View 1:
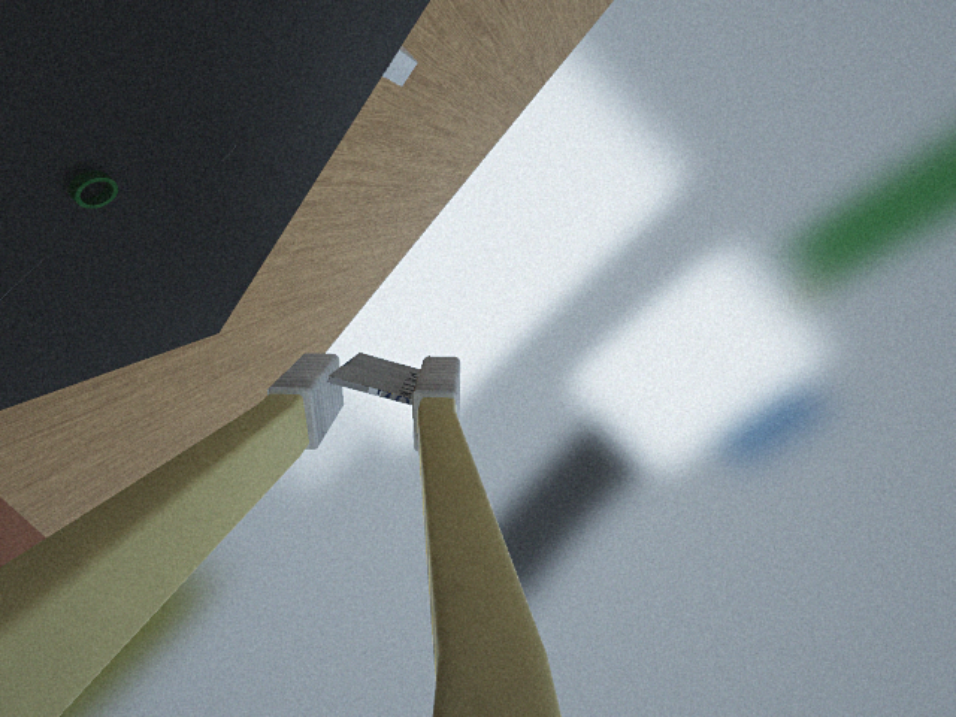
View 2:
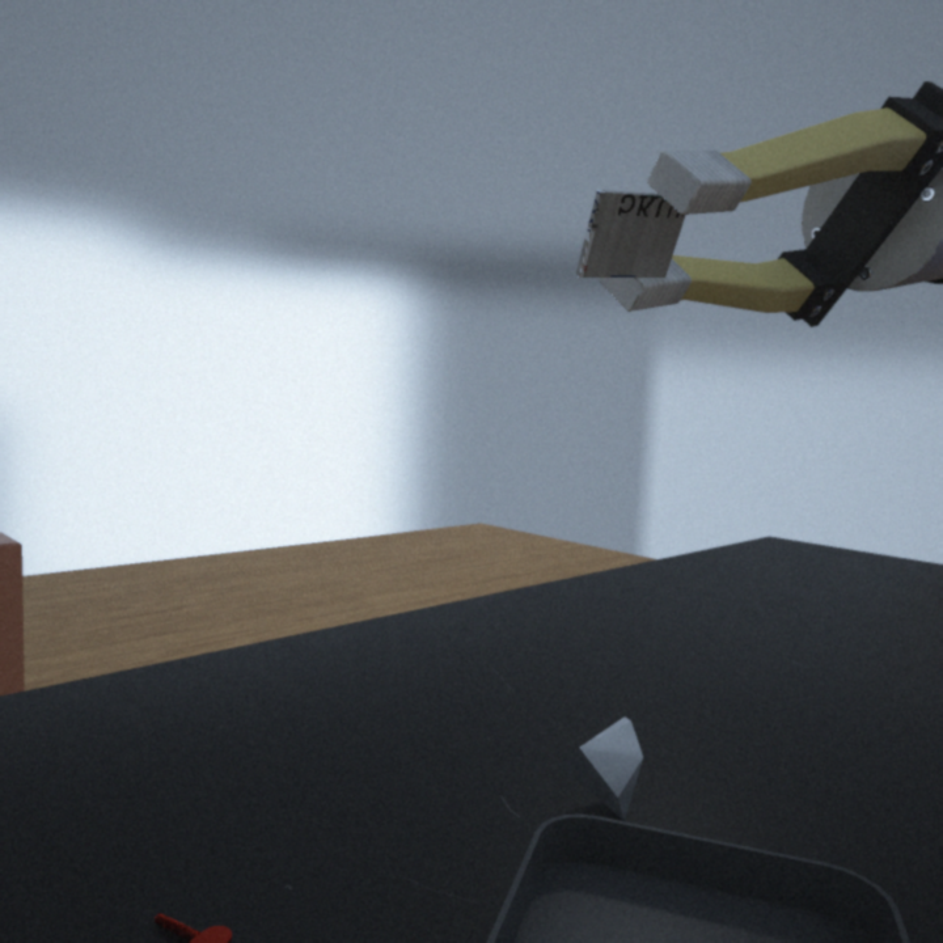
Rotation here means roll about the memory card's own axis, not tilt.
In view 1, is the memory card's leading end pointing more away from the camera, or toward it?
away

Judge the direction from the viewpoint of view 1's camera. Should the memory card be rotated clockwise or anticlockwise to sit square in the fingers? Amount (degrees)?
anticlockwise, 15°

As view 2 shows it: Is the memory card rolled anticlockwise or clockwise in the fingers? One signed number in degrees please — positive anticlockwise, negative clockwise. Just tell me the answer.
15
